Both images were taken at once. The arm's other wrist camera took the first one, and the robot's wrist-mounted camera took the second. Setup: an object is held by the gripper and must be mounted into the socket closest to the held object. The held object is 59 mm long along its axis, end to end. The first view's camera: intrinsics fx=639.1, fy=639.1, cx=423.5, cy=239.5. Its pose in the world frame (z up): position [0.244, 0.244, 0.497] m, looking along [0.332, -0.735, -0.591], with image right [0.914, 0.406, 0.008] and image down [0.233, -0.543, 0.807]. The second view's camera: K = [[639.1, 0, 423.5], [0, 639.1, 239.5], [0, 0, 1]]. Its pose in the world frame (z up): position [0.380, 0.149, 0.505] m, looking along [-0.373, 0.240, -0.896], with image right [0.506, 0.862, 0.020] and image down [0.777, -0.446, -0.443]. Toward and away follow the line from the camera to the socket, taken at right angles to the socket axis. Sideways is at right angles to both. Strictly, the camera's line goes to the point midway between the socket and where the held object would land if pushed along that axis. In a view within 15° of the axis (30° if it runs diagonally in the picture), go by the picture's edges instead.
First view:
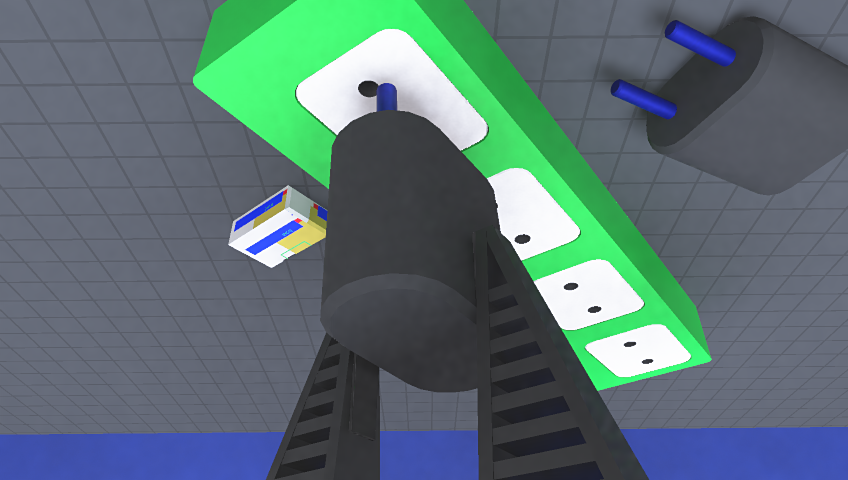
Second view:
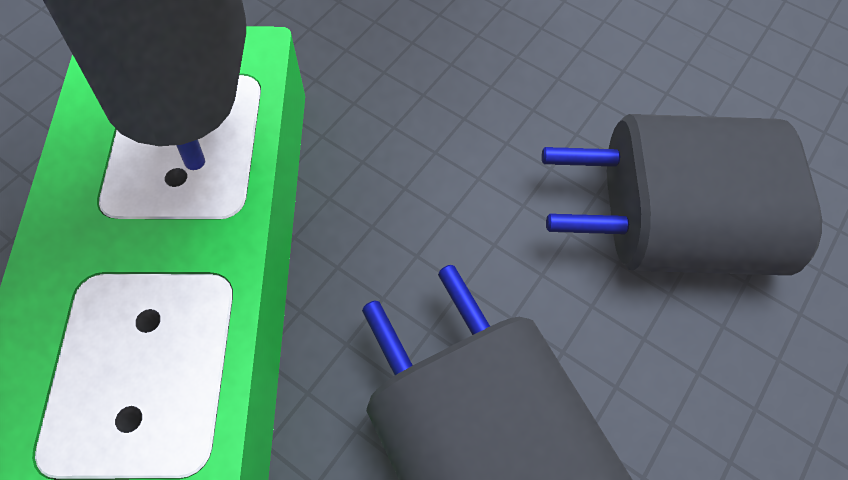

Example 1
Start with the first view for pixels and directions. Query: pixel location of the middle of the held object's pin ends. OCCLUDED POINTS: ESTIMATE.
(413, 117)
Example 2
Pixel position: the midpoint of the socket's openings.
(394, 114)
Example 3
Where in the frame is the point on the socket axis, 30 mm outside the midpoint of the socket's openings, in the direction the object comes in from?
(392, 214)
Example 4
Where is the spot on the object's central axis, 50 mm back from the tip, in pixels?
(423, 300)
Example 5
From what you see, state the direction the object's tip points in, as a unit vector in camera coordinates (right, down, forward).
[-0.05, -0.77, 0.64]
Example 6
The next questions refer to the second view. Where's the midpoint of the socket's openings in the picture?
(183, 141)
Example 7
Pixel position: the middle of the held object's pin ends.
(202, 127)
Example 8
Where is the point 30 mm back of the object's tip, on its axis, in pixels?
(165, 22)
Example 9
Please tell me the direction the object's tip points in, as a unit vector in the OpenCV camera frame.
[-0.09, 0.47, 0.88]
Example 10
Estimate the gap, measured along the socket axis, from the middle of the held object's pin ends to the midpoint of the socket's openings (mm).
4.9 mm
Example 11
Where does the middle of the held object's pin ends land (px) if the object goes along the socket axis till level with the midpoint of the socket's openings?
(208, 140)
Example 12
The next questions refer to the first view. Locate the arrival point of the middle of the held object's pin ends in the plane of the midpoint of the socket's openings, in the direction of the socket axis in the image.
(413, 102)
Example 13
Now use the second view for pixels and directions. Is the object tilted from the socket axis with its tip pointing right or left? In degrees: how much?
Left, 4°
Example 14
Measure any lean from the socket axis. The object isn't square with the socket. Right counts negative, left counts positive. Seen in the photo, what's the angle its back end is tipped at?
-4°
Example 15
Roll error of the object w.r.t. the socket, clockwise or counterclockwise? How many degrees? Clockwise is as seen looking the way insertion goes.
0°
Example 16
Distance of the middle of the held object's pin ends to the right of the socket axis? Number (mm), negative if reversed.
+5.1
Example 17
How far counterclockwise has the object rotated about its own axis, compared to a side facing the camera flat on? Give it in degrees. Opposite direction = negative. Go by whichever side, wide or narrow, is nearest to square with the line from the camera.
-23
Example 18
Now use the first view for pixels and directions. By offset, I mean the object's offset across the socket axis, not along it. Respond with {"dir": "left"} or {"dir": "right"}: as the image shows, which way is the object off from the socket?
{"dir": "right"}
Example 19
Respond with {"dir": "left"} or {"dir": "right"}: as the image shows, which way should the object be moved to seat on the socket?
{"dir": "left"}
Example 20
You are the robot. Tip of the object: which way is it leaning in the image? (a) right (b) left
b
